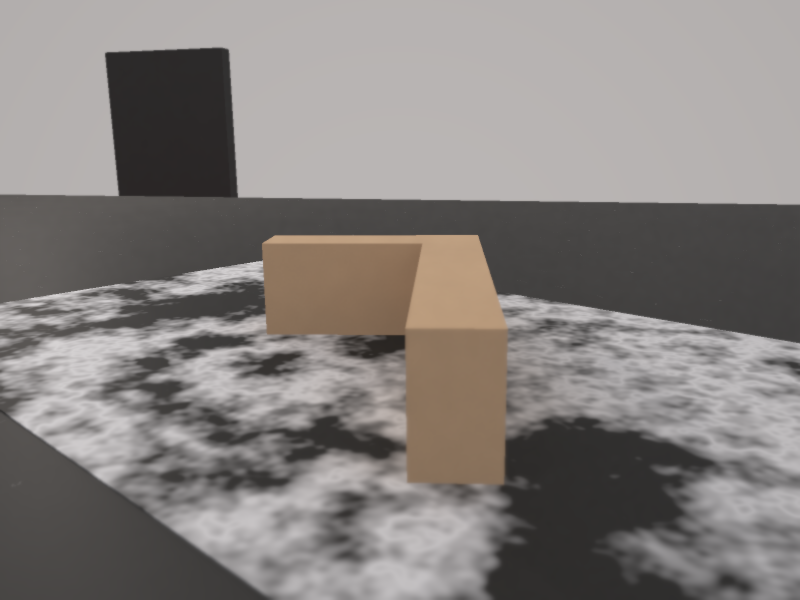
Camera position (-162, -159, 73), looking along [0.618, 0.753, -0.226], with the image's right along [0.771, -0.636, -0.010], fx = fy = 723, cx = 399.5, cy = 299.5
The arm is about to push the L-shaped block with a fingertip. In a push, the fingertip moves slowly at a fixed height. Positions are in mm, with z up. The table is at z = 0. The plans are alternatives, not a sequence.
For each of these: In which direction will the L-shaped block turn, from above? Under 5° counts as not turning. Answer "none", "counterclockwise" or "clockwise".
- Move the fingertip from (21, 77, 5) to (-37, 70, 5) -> counterclockwise
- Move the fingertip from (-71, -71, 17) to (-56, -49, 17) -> none
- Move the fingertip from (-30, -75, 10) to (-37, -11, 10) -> clockwise
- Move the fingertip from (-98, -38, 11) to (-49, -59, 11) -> counterclockwise
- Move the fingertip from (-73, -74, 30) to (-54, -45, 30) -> none
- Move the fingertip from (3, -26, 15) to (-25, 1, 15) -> clockwise
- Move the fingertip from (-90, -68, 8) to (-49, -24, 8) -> none
